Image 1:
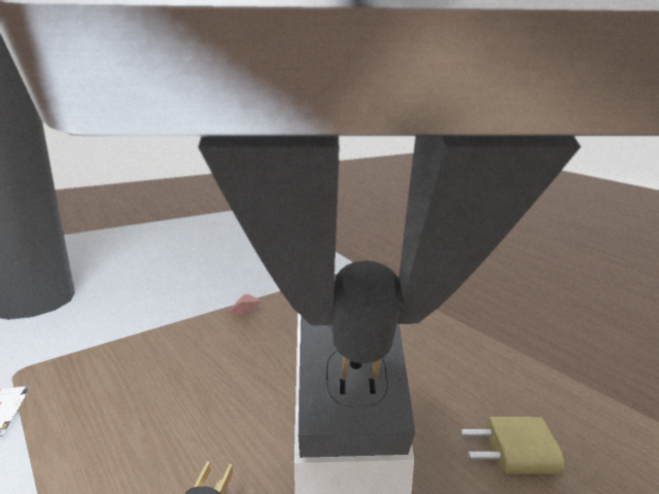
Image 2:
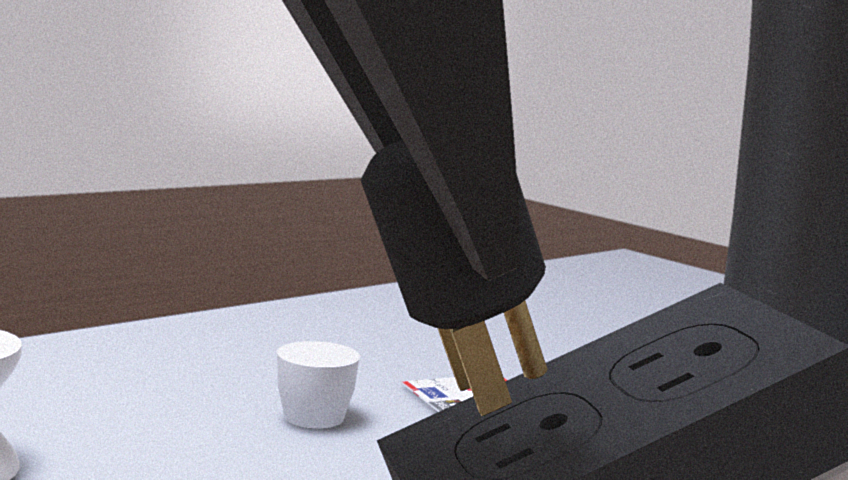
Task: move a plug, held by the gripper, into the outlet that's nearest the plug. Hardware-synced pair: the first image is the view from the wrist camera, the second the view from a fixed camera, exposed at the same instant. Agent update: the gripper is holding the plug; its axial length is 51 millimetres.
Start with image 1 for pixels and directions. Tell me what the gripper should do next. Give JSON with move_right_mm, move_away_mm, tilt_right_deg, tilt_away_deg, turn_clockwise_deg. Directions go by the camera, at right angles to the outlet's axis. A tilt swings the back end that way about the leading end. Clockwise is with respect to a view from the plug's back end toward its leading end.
{"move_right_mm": -0.2, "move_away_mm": 0.2, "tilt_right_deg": -1, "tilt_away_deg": -1, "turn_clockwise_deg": 0}
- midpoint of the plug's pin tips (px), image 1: (358, 362)
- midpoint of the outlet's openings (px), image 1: (356, 375)
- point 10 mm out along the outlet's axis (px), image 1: (358, 363)
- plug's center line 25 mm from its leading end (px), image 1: (363, 327)
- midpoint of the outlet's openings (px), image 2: (526, 434)
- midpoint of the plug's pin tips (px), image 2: (509, 386)
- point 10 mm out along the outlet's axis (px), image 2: (511, 390)
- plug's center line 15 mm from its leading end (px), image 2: (486, 318)
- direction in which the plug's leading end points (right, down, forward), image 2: [0.31, 0.90, 0.32]
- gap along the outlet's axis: 11 mm
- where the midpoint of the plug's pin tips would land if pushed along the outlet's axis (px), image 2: (526, 434)
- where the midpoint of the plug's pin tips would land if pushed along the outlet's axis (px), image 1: (357, 376)

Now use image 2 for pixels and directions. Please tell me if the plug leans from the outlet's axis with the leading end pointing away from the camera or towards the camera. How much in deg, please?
0.6° away
